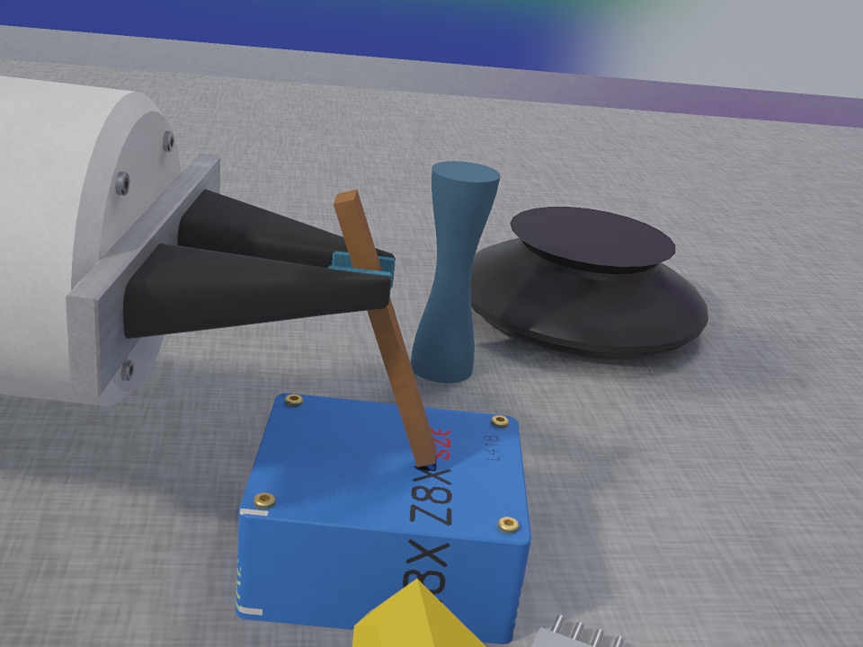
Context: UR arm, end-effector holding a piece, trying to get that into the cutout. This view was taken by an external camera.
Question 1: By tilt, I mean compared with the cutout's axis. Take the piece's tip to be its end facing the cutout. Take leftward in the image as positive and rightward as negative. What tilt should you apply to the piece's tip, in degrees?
21°
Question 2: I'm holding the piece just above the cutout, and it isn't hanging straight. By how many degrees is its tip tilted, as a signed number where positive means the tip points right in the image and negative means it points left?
21°
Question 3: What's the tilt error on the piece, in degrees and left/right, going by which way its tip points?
21° right
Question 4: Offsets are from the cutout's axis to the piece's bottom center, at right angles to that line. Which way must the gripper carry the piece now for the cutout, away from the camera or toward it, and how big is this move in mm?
Away from the camera, 1 mm.
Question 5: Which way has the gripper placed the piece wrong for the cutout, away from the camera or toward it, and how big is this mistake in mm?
Toward the camera, 1 mm.
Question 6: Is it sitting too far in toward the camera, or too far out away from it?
Too far in toward the camera
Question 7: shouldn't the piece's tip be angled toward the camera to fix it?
yes
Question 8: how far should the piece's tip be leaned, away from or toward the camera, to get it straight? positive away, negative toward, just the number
-2°
